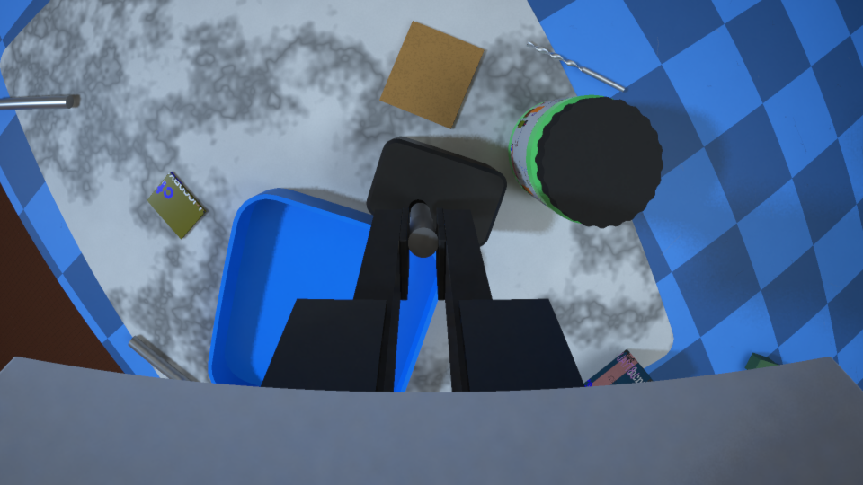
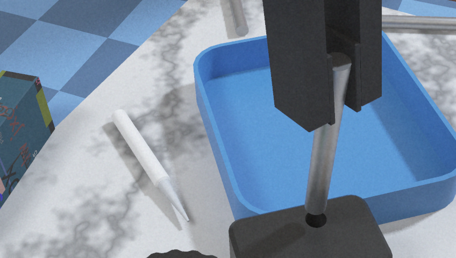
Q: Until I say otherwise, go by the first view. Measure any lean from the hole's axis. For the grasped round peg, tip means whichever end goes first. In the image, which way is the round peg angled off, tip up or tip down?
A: Tip down
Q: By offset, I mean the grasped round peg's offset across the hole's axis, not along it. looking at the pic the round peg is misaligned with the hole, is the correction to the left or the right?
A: to the left
